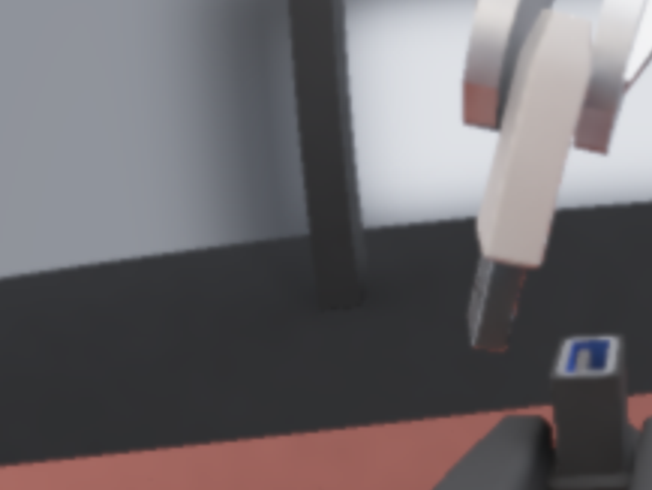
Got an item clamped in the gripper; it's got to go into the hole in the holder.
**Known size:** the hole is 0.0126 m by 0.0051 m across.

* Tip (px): (485, 334)
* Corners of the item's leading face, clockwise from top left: (467, 316), (498, 322), (506, 353), (471, 347)
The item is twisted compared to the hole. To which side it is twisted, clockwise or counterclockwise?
Counterclockwise
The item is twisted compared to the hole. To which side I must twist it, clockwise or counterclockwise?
Clockwise
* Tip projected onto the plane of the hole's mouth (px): (487, 349)
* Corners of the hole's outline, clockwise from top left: (572, 341), (610, 339), (605, 371), (564, 373)
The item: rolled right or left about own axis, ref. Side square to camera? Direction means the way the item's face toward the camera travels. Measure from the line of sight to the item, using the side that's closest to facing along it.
Right
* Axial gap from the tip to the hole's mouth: 2 mm
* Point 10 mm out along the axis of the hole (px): (583, 279)
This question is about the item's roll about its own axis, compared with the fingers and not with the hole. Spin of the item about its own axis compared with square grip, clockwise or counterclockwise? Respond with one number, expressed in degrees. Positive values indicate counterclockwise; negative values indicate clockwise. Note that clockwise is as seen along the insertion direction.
14
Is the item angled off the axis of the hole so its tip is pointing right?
No
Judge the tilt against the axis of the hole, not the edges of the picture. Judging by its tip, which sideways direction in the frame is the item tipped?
Left
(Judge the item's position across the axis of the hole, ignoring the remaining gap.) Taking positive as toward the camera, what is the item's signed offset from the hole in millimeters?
-6 mm
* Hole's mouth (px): (588, 355)
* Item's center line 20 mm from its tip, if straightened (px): (473, 183)
